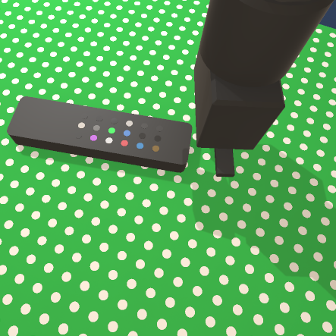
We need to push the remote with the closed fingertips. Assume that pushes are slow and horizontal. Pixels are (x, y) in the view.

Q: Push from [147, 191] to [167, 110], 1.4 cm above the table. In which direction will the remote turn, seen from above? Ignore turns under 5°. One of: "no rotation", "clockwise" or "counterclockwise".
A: counterclockwise
